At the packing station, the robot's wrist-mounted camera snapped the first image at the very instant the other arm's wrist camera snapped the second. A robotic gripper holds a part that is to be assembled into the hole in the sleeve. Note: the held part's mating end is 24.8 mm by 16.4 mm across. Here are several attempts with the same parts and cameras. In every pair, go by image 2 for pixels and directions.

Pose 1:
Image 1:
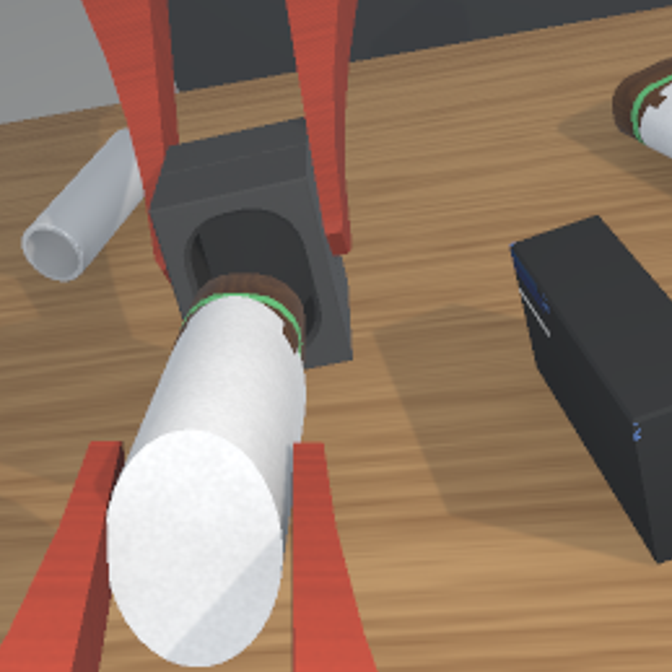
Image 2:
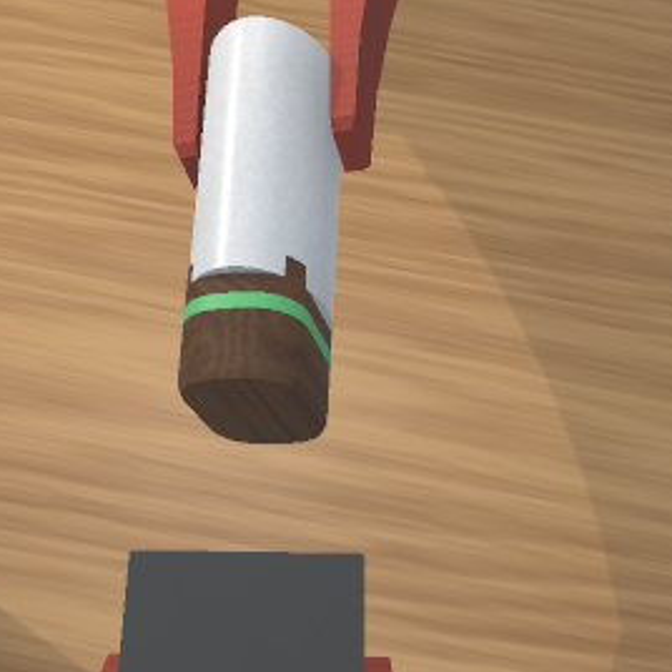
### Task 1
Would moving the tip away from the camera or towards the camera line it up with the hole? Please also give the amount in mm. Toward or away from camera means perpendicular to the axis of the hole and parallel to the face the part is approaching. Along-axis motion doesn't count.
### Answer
away, 2 mm
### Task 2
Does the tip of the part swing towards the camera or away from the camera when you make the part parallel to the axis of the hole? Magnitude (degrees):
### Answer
towards, 7 degrees
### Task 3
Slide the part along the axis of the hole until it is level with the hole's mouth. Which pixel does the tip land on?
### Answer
[245, 595]
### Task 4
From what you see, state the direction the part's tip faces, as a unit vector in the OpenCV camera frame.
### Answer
[-0.04, 0.94, -0.33]

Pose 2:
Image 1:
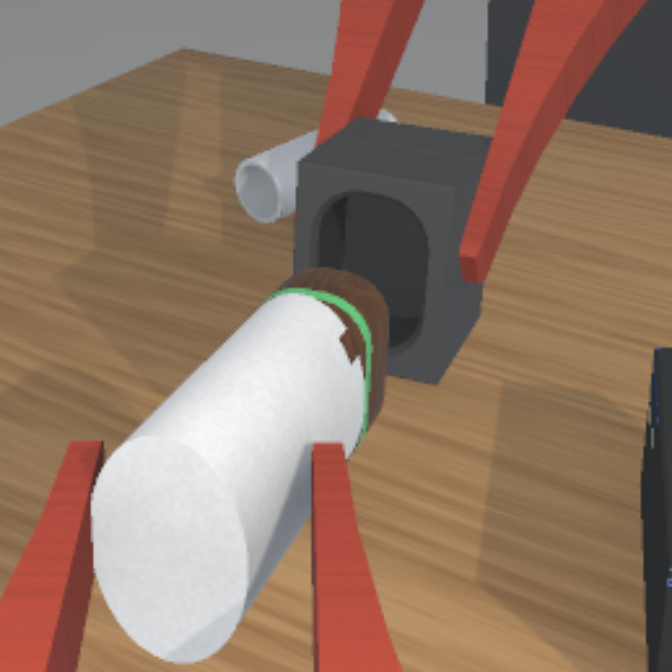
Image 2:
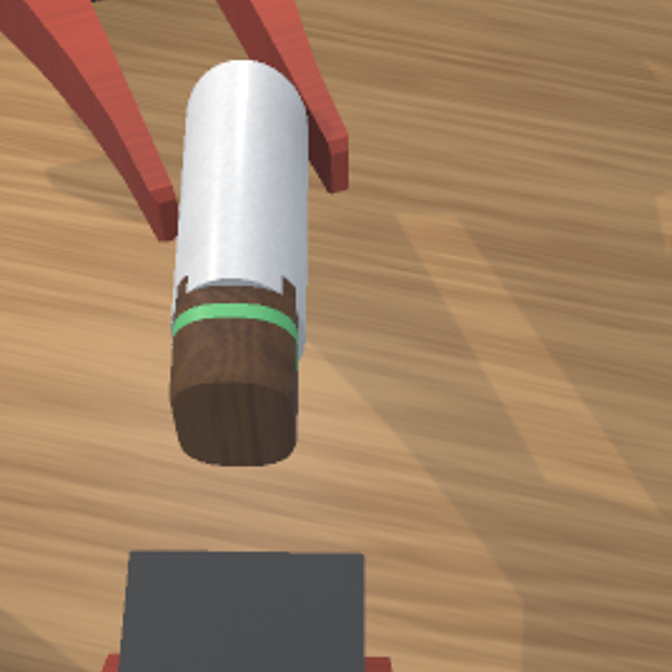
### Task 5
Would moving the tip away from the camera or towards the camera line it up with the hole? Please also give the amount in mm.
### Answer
towards, 1 mm
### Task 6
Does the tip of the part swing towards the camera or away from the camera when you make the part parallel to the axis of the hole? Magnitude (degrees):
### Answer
0 degrees
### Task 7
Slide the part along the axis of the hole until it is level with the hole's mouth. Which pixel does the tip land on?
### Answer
[225, 603]
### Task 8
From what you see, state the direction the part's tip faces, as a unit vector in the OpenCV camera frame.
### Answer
[0.01, 0.89, -0.45]

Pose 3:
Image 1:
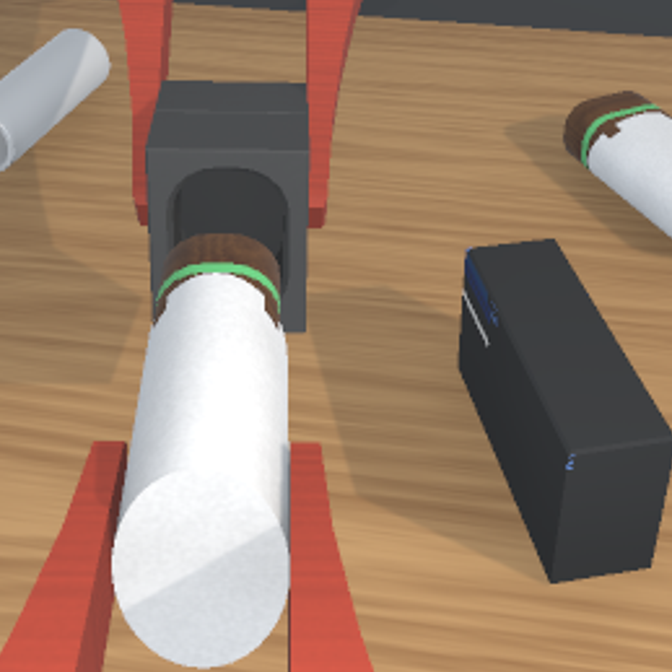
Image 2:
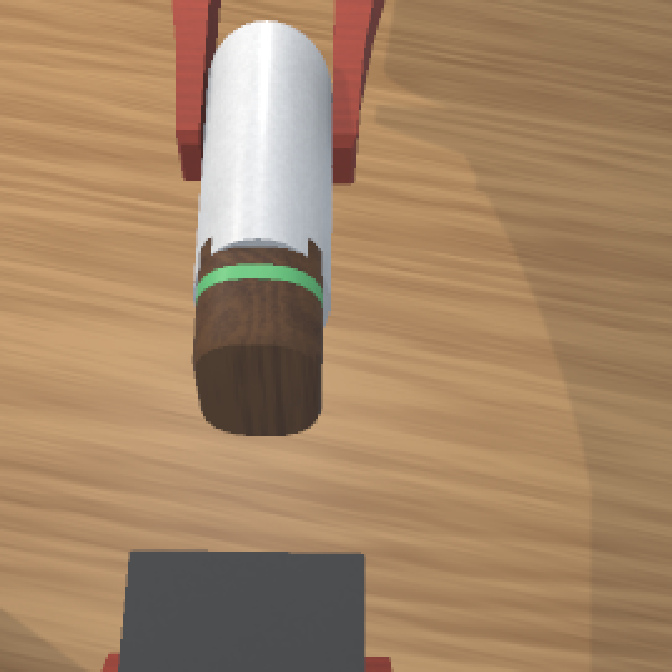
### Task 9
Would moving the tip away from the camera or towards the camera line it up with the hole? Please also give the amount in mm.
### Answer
away, 5 mm
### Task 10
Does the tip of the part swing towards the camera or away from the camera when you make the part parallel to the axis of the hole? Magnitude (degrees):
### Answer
away, 1 degree
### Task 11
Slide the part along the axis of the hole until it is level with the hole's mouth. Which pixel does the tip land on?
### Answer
[250, 588]
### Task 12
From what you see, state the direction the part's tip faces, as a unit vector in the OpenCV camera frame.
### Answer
[0.00, 0.89, -0.46]
